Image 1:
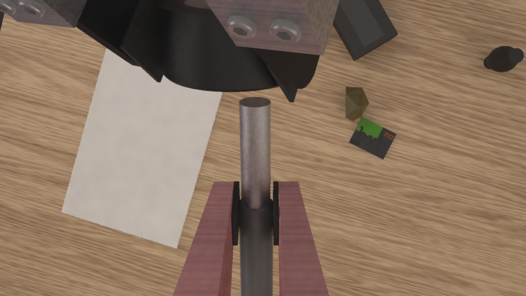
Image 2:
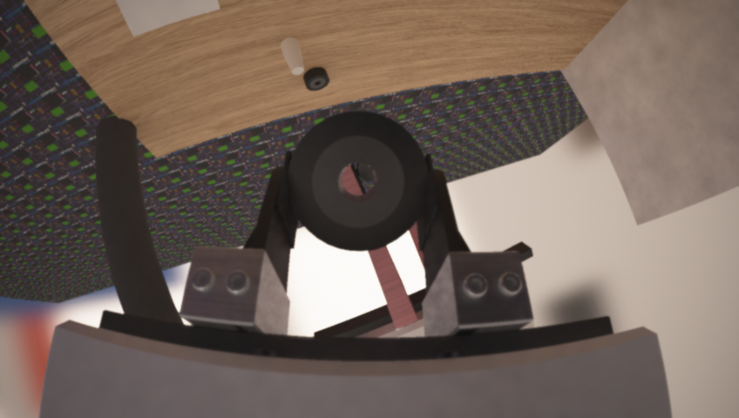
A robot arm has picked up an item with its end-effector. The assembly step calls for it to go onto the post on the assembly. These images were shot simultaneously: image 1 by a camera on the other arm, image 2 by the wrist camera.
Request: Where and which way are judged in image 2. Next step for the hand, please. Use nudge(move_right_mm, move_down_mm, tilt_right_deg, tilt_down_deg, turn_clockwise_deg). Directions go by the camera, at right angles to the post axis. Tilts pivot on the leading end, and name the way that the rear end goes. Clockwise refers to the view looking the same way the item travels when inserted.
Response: nudge(4.5, -3.0, 0, 0, 0)
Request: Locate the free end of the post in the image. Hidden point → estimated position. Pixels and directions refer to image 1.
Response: [254, 101]
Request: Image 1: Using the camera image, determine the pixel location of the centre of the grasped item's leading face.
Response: [234, 70]
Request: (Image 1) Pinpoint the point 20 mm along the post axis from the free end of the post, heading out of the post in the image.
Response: [254, 30]
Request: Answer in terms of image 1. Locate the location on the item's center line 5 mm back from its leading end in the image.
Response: [234, 52]
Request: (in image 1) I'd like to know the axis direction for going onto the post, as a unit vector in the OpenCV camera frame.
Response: [0.00, 0.91, 0.41]
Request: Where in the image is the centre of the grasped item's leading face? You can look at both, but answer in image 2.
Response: [358, 179]
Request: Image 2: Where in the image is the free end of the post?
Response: [371, 169]
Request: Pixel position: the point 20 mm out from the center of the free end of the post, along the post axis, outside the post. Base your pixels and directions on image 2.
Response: [373, 170]
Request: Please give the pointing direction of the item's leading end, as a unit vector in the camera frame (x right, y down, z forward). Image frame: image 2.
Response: [-0.03, -0.14, 0.99]
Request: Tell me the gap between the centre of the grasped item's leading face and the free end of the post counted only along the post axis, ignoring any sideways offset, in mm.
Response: 9.3
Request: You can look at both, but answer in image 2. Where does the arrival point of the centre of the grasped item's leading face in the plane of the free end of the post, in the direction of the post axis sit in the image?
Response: [358, 177]
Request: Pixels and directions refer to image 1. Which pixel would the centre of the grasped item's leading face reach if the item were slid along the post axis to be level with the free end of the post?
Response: [235, 103]
